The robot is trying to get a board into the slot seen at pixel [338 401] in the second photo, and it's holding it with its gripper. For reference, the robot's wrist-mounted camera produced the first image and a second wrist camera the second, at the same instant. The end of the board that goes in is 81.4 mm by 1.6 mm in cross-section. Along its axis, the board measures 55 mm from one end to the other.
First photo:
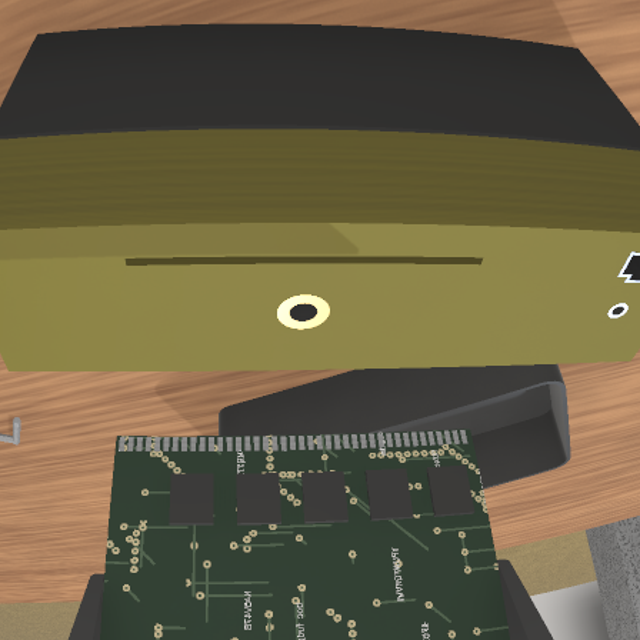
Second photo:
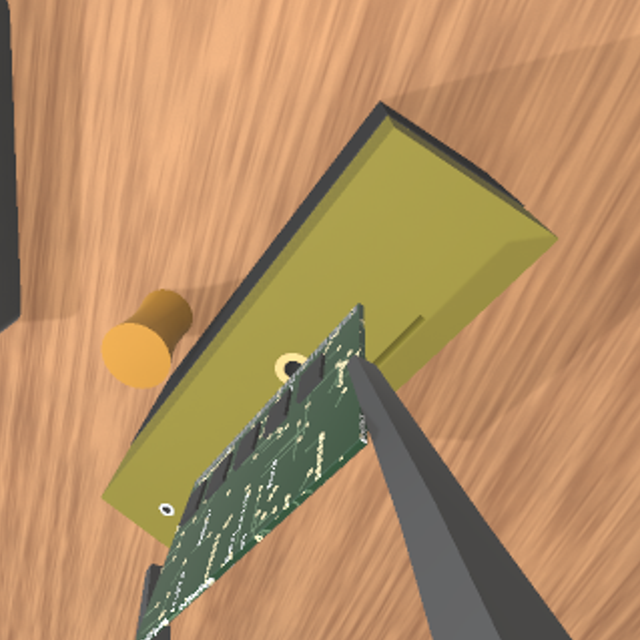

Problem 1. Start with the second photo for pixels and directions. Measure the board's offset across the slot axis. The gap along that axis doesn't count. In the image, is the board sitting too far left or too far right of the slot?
Left
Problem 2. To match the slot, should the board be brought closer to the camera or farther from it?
Farther
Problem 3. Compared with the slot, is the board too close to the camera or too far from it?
Too close
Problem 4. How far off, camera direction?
14.9 mm too close to the camera.
